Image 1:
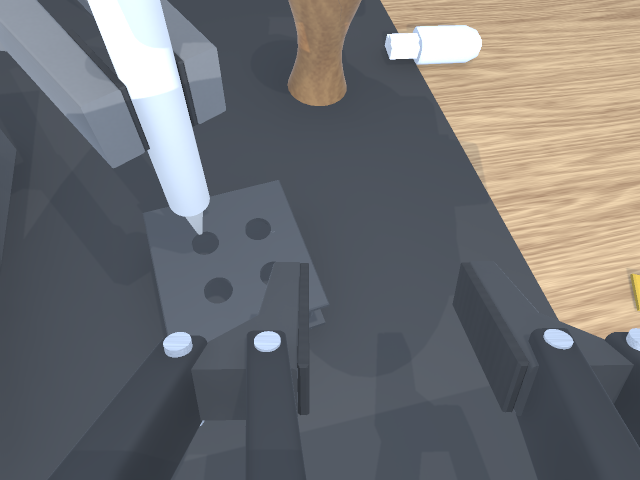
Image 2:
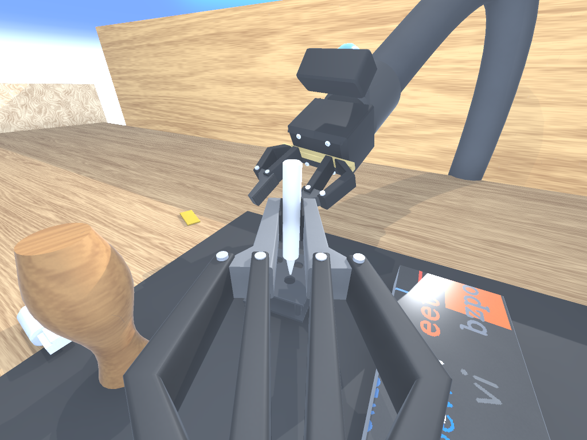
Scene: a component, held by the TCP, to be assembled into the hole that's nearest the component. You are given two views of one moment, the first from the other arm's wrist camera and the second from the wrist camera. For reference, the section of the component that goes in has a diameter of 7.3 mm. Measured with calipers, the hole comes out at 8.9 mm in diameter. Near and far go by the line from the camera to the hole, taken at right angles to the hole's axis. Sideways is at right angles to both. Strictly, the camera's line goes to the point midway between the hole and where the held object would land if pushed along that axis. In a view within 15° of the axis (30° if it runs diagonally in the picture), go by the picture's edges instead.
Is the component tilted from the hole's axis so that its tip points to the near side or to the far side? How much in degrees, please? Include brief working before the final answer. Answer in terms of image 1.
If it were straight, the component would be seen about 33° from end-on
It's seen about 33° from end-on
Its top leans 33 - 33 = 0°
Answer: 0°
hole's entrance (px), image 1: [205, 243]
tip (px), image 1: [200, 232]
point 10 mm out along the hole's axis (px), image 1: [200, 226]
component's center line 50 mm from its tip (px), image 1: [161, 112]
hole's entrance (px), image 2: [289, 279]
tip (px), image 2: [290, 274]
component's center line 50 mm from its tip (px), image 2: [291, 215]
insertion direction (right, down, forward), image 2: [-0.02, 0.87, 0.50]
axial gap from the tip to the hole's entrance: 6.4 mm
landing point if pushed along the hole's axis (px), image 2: [290, 280]
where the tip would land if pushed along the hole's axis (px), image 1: [203, 242]
